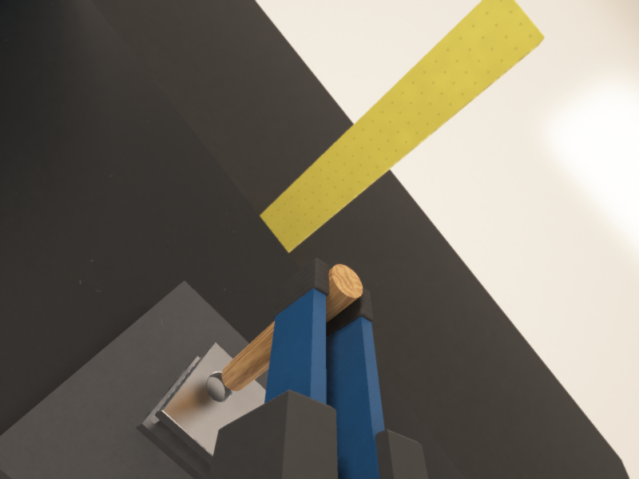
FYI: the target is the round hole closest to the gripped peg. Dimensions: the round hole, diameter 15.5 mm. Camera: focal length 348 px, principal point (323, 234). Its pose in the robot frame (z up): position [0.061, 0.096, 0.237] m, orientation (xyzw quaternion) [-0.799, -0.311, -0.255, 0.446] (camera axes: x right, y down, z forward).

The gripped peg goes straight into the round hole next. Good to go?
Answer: Not yet. Tilt the gripped peg's back end 4.6° down in the image and 5.6° away from the camera, pivoting on its tip. Then push it straight in.

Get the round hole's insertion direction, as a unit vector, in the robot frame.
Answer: [0.00, 0.00, -1.00]

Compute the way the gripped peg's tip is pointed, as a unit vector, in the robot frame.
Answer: [0.11, 0.06, -0.99]

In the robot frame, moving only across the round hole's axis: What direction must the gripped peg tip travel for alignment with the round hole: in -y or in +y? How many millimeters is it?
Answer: 0.1 mm +y

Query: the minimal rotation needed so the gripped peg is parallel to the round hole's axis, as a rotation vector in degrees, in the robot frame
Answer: [-3, 6, 0]

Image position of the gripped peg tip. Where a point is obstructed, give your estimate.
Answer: (235, 376)

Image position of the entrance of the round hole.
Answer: (219, 386)

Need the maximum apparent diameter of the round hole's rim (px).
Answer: 29

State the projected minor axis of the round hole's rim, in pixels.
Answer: 25

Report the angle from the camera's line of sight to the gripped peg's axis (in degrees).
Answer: 32.9

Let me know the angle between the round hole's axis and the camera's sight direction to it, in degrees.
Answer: 35.7

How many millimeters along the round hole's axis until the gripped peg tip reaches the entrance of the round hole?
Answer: 15.1 mm

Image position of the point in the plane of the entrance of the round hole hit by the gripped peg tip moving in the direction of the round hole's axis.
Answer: (219, 386)

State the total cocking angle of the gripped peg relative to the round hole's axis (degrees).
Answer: 7.2
